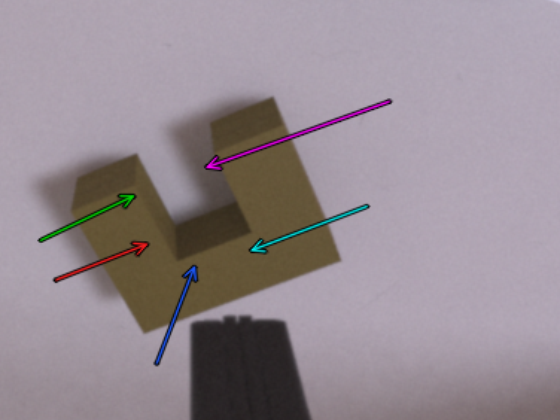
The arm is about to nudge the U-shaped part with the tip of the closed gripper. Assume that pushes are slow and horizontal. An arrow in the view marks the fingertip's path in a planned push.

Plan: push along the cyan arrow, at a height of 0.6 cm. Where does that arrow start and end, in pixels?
From (367, 206) to (252, 250)

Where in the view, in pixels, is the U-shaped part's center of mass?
(210, 225)

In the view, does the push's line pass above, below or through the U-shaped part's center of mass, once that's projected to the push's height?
Below it

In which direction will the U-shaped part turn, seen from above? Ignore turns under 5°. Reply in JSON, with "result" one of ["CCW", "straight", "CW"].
{"result": "CW"}
